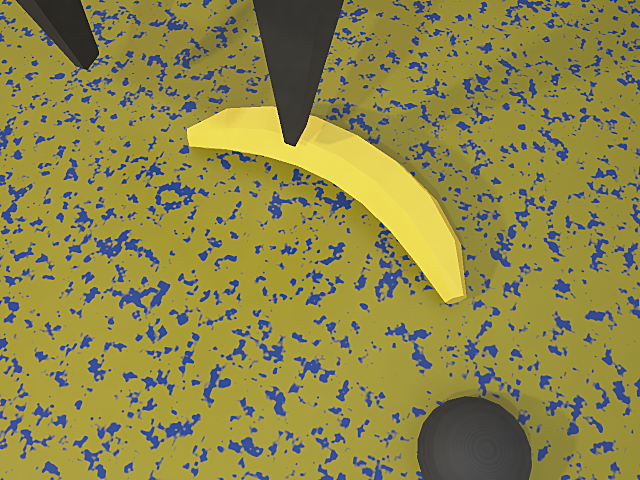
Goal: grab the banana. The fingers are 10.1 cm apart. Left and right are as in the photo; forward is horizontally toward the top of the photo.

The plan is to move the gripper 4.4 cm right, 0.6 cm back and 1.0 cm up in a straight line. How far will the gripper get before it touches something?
All the way
